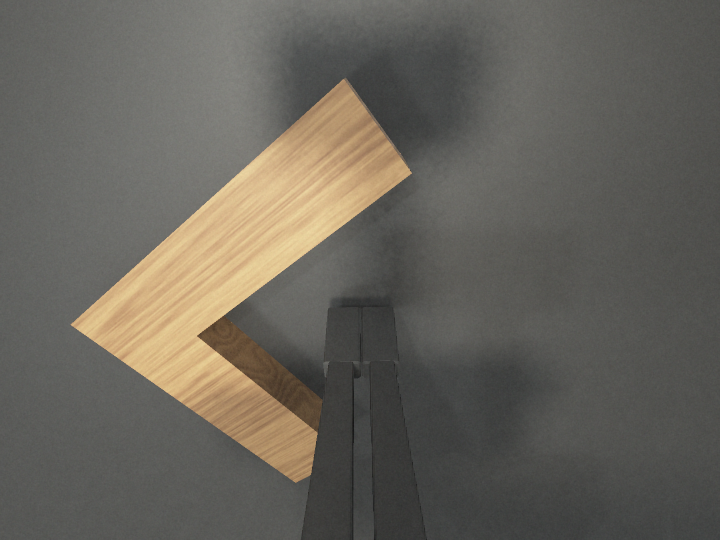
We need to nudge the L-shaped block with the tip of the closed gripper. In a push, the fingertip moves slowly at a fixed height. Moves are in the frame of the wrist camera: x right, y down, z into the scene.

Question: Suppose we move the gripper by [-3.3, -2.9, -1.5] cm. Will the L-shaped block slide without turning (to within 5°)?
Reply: No.

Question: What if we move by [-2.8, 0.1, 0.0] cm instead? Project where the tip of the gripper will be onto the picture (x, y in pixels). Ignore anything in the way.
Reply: [267, 317]
